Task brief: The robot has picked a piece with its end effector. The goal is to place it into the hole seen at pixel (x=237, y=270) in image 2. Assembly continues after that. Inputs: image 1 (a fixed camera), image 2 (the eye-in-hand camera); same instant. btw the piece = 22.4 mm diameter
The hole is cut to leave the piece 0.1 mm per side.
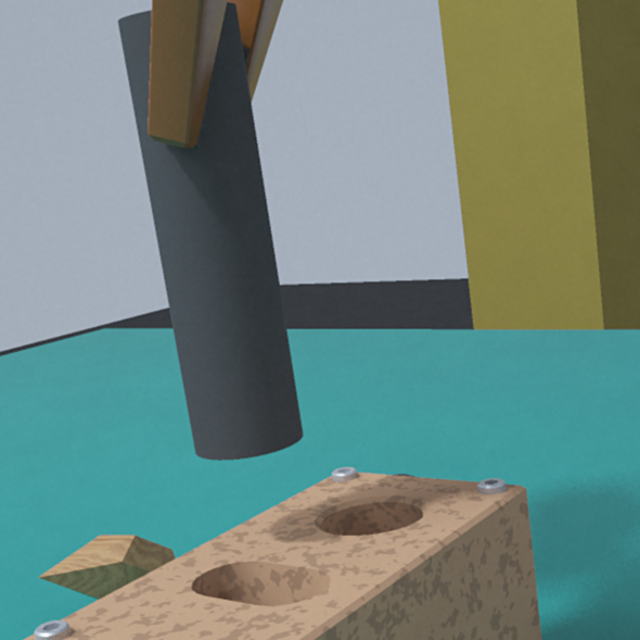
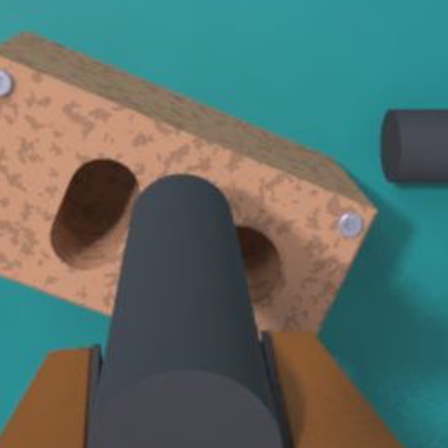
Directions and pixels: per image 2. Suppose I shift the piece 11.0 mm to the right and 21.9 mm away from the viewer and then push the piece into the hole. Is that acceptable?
Yes. It's already straight, so go ahead.
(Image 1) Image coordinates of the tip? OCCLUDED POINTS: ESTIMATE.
[249, 442]
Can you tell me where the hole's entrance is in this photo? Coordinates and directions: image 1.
[371, 514]
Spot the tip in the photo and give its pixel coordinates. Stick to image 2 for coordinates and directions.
[181, 223]
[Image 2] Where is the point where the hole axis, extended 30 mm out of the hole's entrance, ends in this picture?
[249, 323]
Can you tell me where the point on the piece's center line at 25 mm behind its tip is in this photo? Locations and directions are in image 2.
[182, 265]
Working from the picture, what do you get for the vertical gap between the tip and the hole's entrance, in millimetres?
21.9
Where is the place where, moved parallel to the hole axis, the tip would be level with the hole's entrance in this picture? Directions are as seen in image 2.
[179, 194]
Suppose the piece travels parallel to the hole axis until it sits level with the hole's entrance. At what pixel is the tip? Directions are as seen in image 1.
[265, 543]
